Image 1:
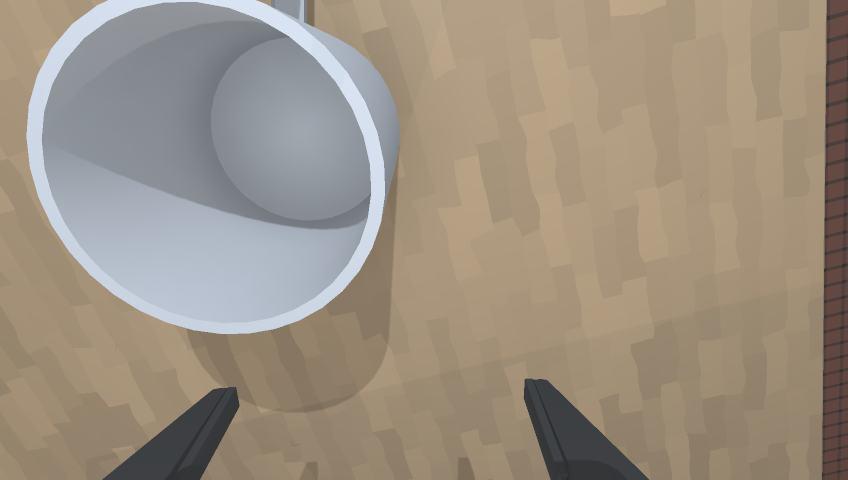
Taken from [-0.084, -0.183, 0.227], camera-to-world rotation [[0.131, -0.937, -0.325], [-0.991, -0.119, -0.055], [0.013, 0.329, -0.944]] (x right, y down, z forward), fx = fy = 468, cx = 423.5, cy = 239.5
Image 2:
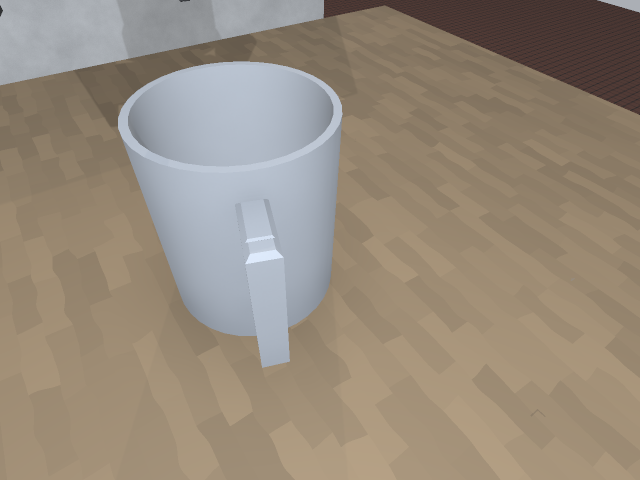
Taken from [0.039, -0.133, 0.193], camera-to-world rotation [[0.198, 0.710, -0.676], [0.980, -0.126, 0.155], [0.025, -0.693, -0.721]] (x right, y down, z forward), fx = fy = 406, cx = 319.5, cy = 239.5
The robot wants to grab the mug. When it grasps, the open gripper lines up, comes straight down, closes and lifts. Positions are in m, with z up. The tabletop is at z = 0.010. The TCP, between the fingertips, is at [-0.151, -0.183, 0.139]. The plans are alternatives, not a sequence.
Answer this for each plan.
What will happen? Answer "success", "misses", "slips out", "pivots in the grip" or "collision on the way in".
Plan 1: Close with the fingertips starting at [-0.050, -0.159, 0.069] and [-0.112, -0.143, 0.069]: success
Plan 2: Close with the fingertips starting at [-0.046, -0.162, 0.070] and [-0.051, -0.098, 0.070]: success
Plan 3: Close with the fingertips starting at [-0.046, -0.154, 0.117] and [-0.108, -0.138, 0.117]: misses
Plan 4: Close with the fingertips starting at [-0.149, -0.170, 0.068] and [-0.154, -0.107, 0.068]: slips out
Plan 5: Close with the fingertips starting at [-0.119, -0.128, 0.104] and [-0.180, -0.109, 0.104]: success
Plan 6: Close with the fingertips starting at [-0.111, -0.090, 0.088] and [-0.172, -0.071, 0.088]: collision on the way in
